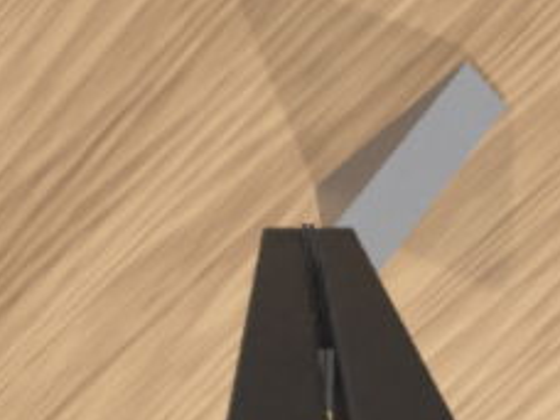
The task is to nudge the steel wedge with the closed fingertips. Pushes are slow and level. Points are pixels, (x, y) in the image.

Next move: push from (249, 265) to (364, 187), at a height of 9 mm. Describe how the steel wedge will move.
It slides along with almost no turn.
